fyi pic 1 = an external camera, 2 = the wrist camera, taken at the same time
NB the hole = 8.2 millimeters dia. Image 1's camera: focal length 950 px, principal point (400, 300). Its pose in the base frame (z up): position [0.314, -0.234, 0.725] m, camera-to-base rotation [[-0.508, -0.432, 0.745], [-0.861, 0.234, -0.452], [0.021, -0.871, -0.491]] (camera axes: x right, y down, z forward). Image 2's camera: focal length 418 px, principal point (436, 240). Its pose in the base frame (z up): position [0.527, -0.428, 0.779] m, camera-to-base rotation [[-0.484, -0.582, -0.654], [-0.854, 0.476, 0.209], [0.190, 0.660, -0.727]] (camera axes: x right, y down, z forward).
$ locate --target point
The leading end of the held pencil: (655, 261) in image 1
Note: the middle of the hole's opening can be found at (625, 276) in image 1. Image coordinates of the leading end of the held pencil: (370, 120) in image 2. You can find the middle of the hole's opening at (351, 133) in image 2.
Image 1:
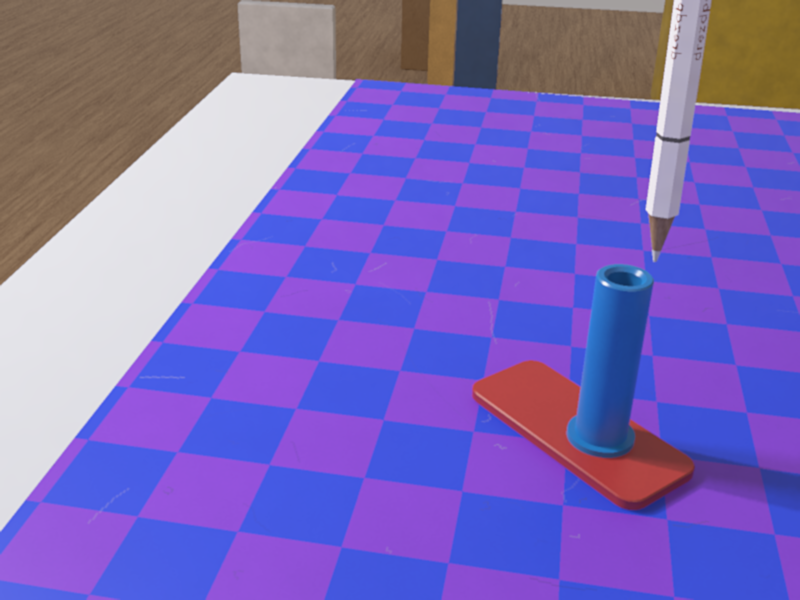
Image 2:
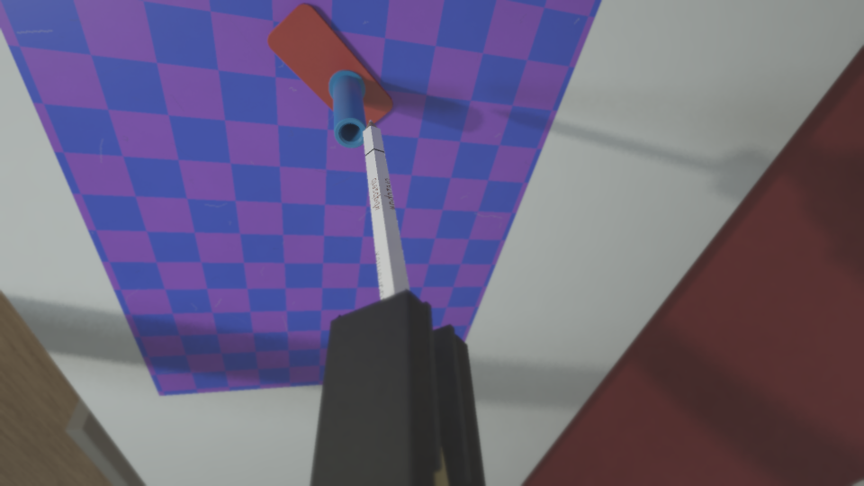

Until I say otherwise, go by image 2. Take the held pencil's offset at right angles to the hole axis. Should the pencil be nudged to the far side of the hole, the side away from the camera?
Yes
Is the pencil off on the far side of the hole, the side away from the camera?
No
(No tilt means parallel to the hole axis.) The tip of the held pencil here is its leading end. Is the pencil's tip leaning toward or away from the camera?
It's leaning away from the camera.
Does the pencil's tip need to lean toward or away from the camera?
It needs to lean toward the camera.
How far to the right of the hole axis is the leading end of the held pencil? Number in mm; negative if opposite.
8.3
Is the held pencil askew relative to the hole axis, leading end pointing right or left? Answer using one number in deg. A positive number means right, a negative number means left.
1
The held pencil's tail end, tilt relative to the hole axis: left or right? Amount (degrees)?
left, 1 degree
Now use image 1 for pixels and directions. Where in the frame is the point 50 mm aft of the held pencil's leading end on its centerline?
(685, 53)
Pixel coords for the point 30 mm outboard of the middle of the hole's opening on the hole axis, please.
(643, 157)
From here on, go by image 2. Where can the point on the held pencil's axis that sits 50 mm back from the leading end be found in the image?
(380, 187)
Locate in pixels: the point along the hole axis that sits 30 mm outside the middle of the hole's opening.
(354, 174)
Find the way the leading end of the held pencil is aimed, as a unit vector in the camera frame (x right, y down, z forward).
[-0.18, -0.63, 0.76]
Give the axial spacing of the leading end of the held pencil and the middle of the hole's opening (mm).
1.2 mm
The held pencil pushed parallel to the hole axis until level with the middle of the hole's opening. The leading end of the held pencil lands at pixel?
(370, 119)
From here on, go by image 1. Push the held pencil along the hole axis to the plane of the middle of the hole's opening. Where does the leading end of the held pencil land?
(654, 265)
